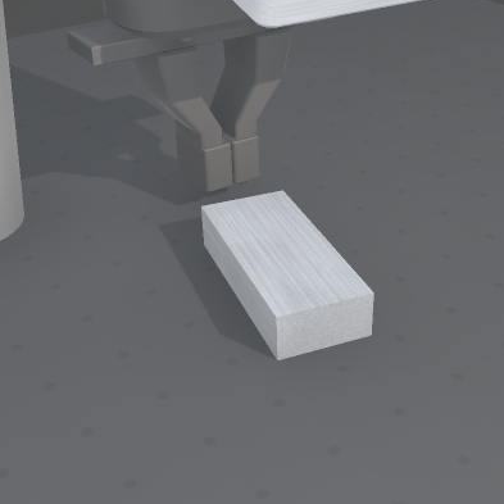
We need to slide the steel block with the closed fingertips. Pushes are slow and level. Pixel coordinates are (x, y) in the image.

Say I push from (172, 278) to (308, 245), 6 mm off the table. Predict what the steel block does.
It slides, and turns clockwise by about 40° (seen from above).
